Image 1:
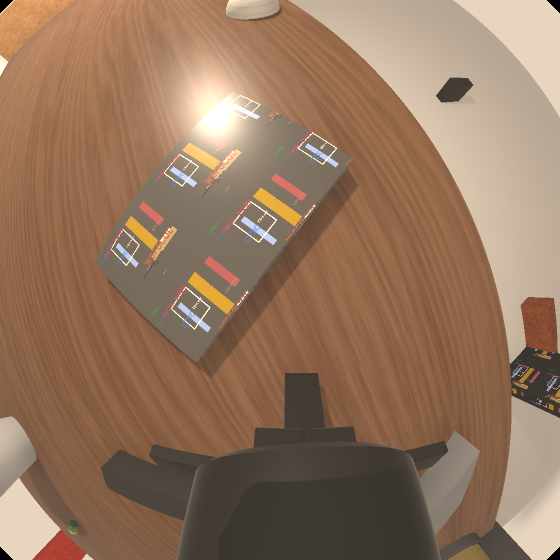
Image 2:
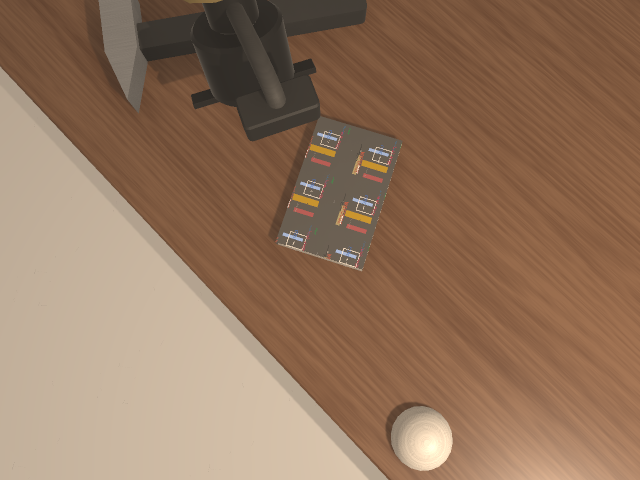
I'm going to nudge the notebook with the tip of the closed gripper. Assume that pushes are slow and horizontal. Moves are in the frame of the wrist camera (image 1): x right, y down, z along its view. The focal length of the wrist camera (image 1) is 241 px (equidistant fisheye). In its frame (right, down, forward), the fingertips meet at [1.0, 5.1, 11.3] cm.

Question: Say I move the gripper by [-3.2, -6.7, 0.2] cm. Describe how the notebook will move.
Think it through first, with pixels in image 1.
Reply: The push goes from [300, 382] to [234, 248].
In image 1, it goes mostly up.
The center of mass is at [211, 208].
The push's line passes through the center of mass.
Pushing up, through the center of mass, slides it with almost no turn.
Answer: It slides along with almost no turn.
